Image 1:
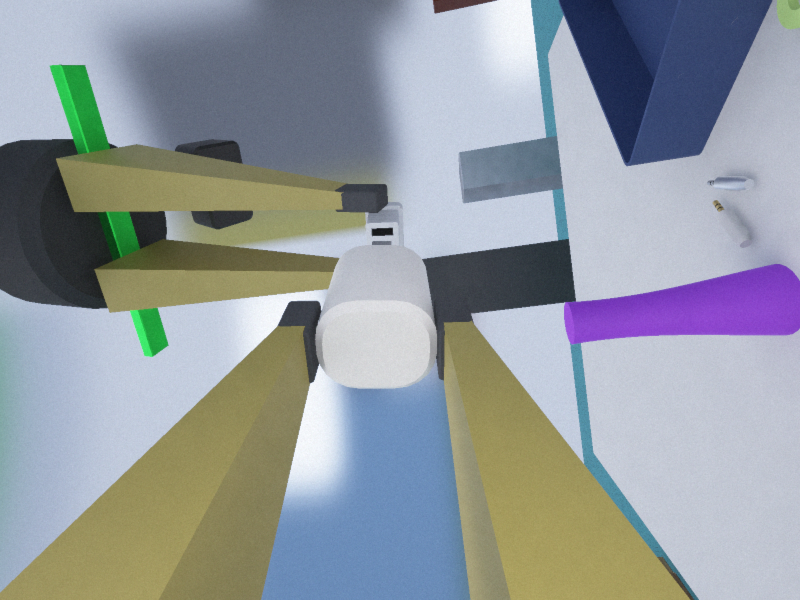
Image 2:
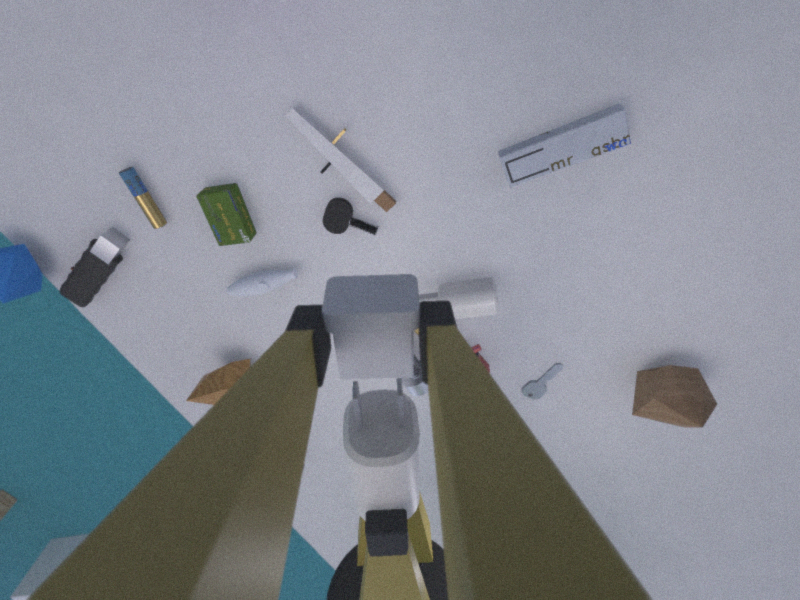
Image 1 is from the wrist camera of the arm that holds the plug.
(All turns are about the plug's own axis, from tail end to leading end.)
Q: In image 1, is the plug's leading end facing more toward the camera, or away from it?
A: Away
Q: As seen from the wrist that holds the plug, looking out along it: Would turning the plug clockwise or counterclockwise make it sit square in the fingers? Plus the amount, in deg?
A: 2° counterclockwise
